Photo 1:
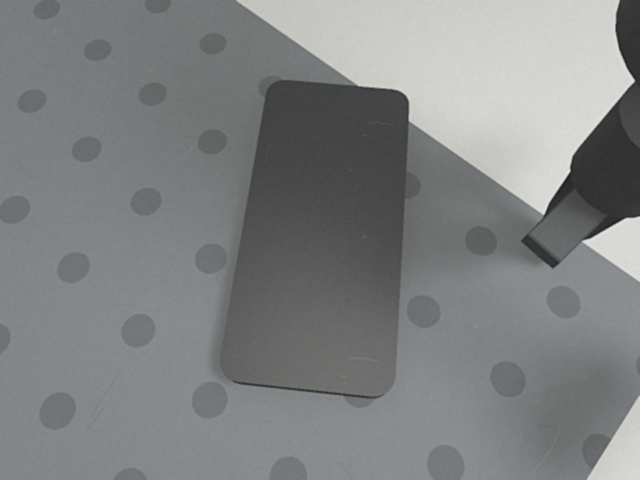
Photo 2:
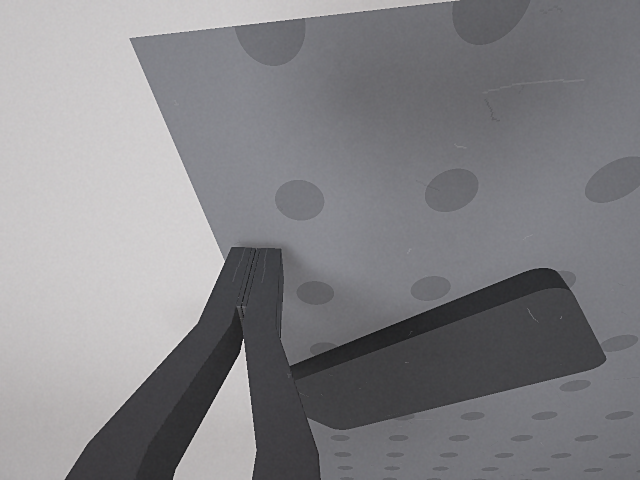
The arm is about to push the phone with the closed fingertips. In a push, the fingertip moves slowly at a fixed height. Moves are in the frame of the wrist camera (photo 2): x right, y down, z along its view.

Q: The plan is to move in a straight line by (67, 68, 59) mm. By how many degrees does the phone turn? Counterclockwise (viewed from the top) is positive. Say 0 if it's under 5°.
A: 23
